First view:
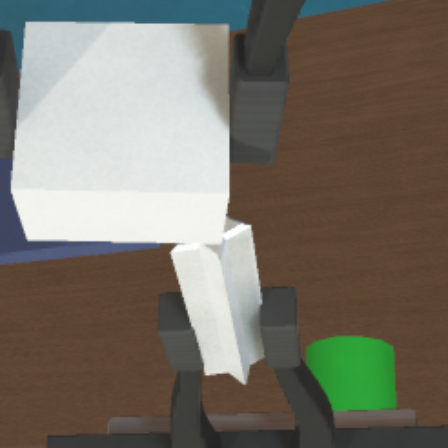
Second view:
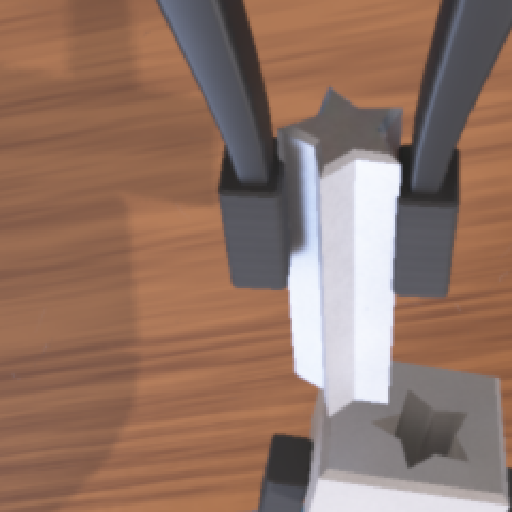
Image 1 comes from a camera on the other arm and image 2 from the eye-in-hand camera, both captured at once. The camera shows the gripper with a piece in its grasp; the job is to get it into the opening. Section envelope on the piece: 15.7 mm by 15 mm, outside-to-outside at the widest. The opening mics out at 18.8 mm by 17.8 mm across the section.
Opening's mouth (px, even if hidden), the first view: (117, 175)
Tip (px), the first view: (206, 226)
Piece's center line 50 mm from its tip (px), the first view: (232, 347)
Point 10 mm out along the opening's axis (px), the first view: (119, 200)
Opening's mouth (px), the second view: (425, 430)
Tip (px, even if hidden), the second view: (347, 379)
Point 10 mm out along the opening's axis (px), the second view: (439, 392)
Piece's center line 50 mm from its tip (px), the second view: (346, 156)
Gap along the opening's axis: 13 mm
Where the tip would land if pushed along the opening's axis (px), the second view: (333, 431)
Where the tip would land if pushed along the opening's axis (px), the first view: (210, 195)

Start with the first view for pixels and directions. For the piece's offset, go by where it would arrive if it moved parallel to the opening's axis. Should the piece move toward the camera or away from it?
away

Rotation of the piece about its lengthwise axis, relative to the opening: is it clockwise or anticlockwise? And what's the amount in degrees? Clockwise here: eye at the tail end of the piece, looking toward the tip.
0°

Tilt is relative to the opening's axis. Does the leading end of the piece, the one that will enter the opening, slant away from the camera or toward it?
away

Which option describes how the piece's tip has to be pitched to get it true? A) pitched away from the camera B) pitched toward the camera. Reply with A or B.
B
